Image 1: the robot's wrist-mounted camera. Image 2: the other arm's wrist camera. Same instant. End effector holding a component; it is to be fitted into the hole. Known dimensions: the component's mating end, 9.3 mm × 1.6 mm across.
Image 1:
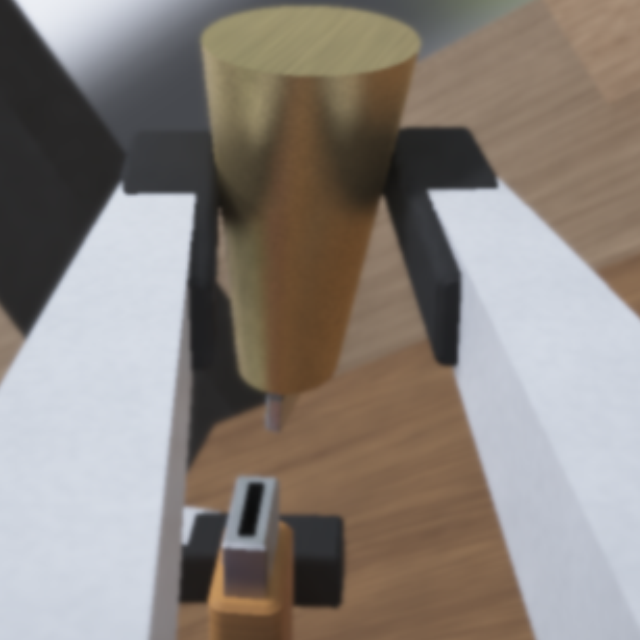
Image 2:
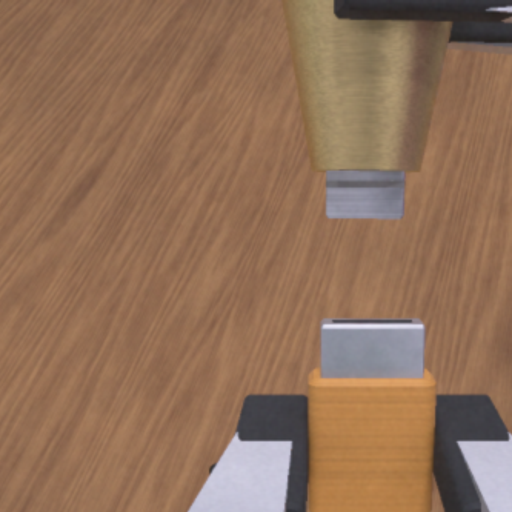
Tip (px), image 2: (364, 218)
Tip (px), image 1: (285, 408)
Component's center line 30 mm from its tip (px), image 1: (305, 130)
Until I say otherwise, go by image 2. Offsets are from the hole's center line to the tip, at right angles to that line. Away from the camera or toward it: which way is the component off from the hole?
away
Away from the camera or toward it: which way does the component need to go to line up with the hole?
toward
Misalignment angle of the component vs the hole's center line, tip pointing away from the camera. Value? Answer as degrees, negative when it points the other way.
-4
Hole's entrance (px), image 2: (372, 321)
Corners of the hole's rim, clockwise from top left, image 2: (331, 319), (411, 319), (413, 322), (331, 322)
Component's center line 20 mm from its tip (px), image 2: (368, 39)
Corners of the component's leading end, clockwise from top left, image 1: (290, 385), (303, 388), (280, 432), (265, 429)
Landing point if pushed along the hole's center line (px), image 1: (285, 506)
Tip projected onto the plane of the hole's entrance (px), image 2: (363, 315)
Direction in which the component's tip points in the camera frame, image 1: [-0.05, 0.94, 0.35]
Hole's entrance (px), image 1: (251, 508)
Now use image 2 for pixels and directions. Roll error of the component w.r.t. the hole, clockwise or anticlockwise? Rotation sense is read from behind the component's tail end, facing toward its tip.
Clockwise
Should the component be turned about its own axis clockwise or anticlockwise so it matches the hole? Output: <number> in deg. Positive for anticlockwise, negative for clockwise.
11
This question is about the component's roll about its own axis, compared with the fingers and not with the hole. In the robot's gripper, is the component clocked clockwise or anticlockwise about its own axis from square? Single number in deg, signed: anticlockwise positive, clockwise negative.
-18
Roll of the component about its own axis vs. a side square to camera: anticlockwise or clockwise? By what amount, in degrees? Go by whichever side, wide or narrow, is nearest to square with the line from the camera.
Clockwise, 8°
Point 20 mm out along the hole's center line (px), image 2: (374, 146)
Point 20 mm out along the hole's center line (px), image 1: (249, 338)
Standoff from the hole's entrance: 11.7 mm
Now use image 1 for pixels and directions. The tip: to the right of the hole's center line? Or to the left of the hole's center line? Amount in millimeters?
Right, 3.6 mm
